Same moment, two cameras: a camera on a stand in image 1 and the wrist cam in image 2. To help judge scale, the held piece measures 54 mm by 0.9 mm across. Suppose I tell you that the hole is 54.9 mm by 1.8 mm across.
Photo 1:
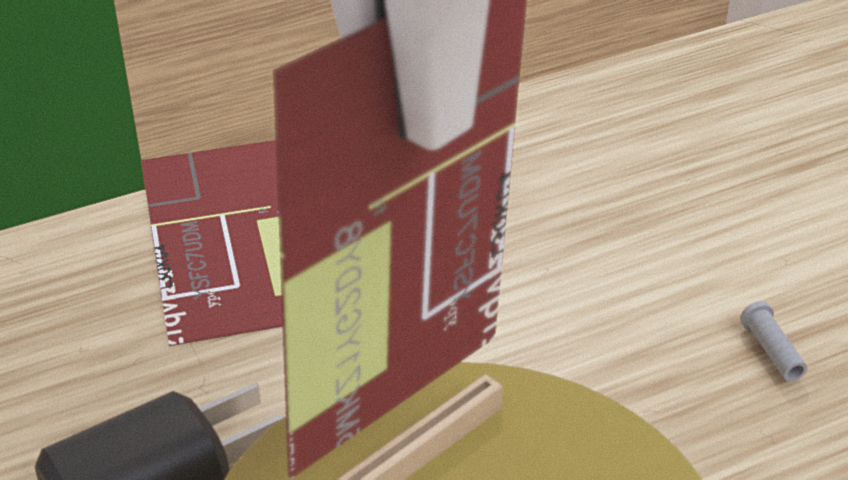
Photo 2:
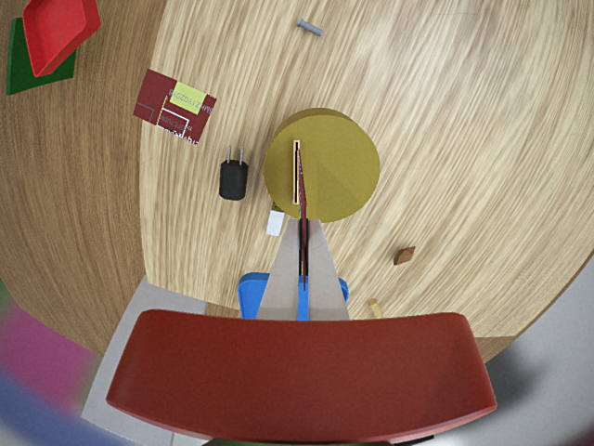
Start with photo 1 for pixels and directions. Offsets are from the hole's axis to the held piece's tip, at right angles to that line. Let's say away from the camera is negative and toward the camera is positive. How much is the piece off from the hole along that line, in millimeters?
+2 mm
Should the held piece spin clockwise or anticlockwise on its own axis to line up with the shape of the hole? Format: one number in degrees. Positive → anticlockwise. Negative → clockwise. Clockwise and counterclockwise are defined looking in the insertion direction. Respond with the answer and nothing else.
-1
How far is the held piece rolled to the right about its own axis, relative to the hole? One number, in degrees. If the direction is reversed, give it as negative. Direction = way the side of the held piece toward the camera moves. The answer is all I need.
1
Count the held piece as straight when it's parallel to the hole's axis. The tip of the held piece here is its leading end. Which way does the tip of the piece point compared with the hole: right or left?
Left
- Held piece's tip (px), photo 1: (397, 404)
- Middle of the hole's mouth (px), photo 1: (392, 451)
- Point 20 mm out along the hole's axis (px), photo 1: (389, 380)
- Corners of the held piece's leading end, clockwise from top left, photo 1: (293, 473), (487, 339), (490, 342), (297, 475)
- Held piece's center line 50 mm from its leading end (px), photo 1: (404, 195)
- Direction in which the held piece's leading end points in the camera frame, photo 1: [-0.04, 0.77, 0.63]
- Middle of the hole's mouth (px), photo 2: (296, 174)
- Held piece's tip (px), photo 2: (299, 182)
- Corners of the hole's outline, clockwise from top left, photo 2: (295, 142), (297, 142), (296, 202), (294, 202)
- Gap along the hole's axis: 15 mm
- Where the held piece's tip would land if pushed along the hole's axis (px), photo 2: (298, 174)
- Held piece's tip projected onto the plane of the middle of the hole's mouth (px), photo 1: (399, 458)
